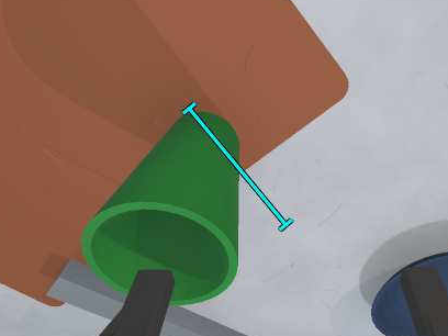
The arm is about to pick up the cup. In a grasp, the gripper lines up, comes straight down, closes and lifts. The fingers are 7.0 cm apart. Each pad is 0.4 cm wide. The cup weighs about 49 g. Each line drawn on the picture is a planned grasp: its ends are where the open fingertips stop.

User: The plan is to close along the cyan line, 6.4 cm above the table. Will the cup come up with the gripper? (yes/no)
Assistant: no
